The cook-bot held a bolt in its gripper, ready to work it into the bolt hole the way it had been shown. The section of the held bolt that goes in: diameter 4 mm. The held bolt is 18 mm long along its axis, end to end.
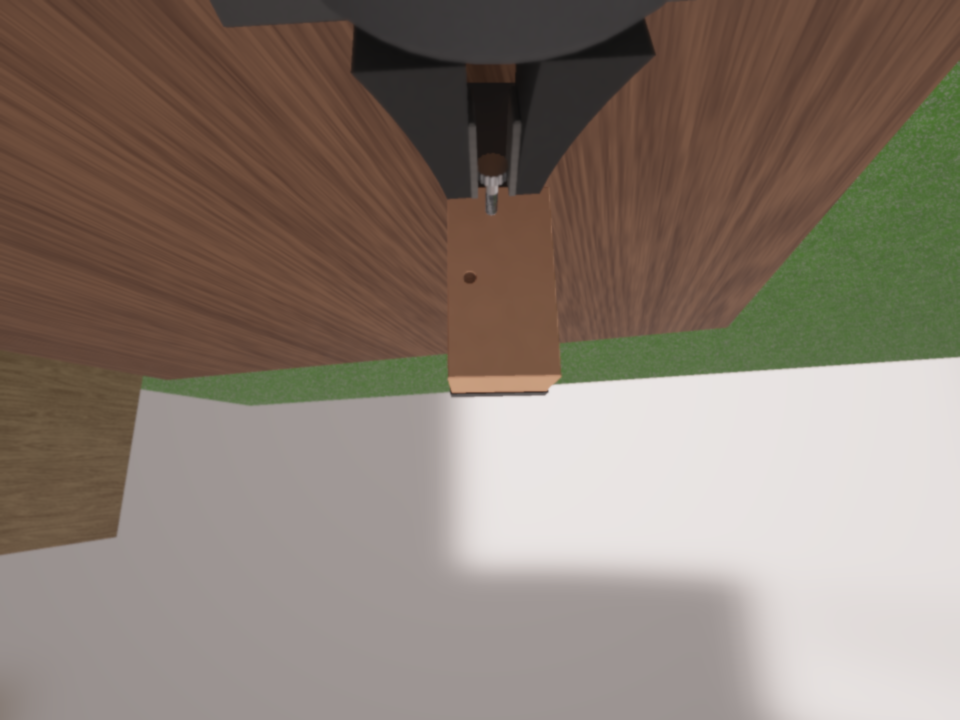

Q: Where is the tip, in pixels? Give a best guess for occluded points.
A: (491, 210)

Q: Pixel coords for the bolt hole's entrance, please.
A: (469, 277)

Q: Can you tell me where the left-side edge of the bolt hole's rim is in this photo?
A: (463, 277)

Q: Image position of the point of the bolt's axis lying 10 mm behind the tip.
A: (491, 187)

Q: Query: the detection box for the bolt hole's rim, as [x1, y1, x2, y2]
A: [463, 271, 475, 283]

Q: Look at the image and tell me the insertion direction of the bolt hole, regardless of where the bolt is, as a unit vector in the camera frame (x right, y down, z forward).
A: [-0.01, 0.23, 0.97]

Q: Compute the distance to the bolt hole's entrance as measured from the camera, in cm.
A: 16.6 cm

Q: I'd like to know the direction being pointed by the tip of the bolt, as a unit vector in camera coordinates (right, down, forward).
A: [0.01, 0.39, 0.92]

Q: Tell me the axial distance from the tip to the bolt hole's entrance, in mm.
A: 25.6

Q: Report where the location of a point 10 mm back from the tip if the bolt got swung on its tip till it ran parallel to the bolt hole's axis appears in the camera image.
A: (492, 192)

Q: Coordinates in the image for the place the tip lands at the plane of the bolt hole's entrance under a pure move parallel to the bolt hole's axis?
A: (488, 248)

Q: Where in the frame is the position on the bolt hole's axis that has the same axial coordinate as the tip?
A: (468, 244)

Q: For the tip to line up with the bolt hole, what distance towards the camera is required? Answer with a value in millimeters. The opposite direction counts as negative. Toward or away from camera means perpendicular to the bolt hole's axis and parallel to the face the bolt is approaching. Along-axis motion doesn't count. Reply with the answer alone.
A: 12.1

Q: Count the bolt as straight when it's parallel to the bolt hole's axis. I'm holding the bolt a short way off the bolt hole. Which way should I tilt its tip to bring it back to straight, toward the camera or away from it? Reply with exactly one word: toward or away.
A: away

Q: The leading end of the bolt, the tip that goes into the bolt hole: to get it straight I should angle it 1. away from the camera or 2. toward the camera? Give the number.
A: 1
